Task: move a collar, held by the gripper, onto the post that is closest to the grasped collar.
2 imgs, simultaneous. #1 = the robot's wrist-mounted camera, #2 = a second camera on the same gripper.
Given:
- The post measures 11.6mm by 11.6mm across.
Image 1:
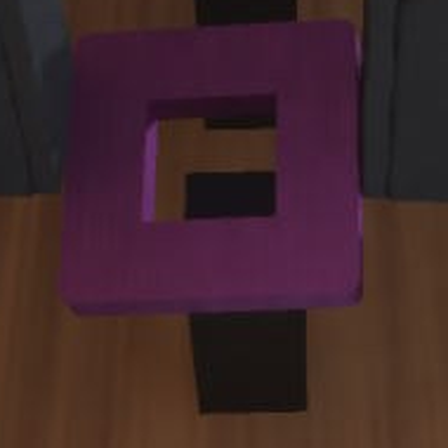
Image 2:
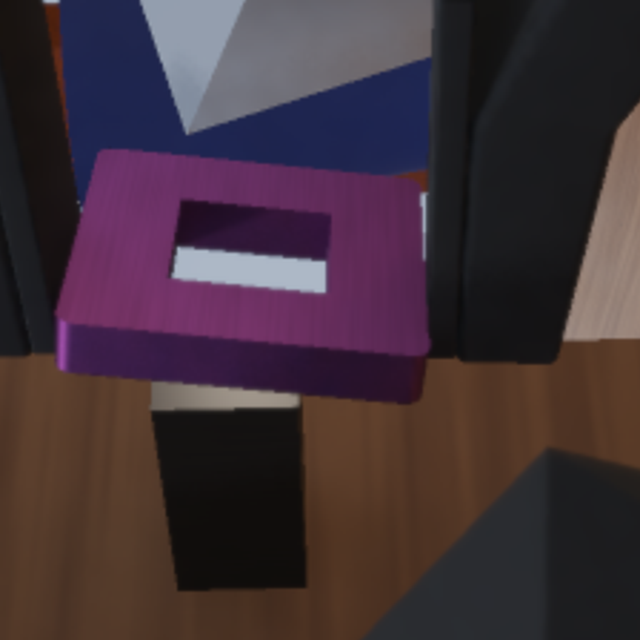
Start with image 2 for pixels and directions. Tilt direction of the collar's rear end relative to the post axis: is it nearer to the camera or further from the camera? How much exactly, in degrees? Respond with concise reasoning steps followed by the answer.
If it were straight, the collar would be seen about 41° from end-on
It's seen about 58° from end-on
Its rear end leans 58 - 41 = 17° further from the camera, so its leading end points nearer to the camera
Answer: 17° further
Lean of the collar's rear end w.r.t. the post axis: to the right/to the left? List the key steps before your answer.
Leading end at (248, 293)
10 mm back along its center line: (258, 180)
If it were straight, that would be at (241, 203)
The difference has a component of 19.8 px to the right
At about 13.51 px/mm, that's 19.8 / 13.51 = 1.5 mm
Its rear end leans asin(1.5 / 10) = 9° that way, so its leading end points to the left
Answer: Right
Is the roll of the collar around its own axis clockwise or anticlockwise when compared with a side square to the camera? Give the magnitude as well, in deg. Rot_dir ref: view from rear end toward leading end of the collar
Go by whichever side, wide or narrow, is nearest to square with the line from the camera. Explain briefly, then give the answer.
Across its leading end, its midline runs from (76, 277) to (417, 310)
Square to the camera, that would run from (76, 277) to (417, 309)
So it's rolled about 0°
Answer: 0°
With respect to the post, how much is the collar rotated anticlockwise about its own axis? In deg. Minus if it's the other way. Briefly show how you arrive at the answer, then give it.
Across its leading end, its midline runs from (76, 277) to (417, 310)
Matched to the post, that would run from (75, 281) to (417, 306)
So it's rolled about 3° clockwise
Answer: -3
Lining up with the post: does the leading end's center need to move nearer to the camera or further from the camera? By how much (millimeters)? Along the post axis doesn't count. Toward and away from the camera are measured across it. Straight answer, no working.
0.1 mm nearer
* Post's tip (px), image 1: (244, 217)
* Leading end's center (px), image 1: (218, 175)
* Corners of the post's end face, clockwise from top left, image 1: (185, 172), (303, 170), (306, 264), (182, 267)
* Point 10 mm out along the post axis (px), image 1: (240, 149)
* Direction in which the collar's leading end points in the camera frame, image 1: [0.12, 0.38, 0.92]
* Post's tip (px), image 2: (225, 351)
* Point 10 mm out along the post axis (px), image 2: (217, 267)
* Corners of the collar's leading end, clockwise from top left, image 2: (97, 194), (413, 225), (422, 408), (52, 374)
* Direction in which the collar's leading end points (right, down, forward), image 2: [-0.11, 0.83, 0.55]
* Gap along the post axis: 6.6 mm
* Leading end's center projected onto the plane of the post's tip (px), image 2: (252, 348)
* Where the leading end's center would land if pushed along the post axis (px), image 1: (222, 220)
